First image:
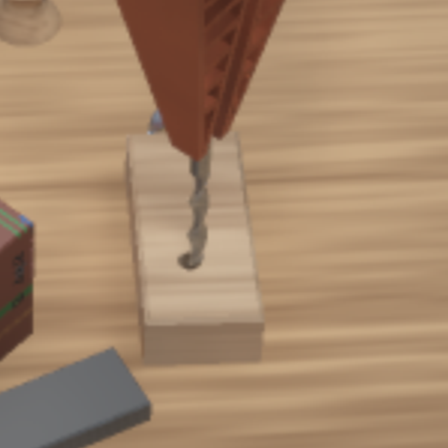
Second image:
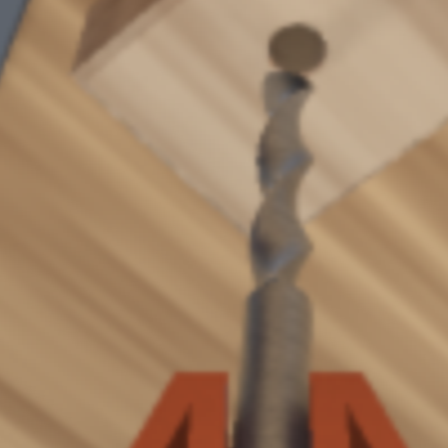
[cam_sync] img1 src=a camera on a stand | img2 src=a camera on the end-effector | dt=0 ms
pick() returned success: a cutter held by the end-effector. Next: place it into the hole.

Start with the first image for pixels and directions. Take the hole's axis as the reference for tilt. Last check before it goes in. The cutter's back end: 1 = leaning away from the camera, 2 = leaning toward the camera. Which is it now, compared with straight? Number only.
2
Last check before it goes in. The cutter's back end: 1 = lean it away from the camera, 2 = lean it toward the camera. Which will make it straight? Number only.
1
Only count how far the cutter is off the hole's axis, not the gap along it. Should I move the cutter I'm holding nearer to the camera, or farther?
I should move it farther.
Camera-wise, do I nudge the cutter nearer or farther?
farther
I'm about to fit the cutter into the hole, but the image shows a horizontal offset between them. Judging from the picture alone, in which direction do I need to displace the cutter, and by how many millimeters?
Left, 1.5 mm.
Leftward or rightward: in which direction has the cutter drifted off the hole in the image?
Rightward
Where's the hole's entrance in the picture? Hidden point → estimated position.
[189, 260]
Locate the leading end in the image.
[195, 260]
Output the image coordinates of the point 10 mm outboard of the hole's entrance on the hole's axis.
[191, 234]
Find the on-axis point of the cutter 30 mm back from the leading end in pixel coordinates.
[199, 182]
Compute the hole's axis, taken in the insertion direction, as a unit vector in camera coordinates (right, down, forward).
[-0.03, 0.76, 0.65]
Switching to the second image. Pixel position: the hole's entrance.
[297, 51]
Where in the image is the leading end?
[289, 83]
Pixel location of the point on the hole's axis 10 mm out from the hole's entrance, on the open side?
[299, 102]
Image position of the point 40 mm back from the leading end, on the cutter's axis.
[275, 357]
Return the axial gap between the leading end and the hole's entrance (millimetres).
2.3 mm
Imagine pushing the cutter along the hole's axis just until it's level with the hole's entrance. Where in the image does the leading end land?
[289, 71]
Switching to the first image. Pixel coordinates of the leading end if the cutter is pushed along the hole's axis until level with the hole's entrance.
[195, 266]
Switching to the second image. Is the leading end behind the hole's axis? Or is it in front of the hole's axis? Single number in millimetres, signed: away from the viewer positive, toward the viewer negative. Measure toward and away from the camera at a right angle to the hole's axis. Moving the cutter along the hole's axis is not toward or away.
+2.2
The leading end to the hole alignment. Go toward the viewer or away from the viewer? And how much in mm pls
Toward, 2.2 mm
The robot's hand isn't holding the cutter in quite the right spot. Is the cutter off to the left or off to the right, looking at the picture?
It's off to the left.
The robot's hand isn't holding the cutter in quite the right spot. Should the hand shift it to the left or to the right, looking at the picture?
It should shift it to the right.
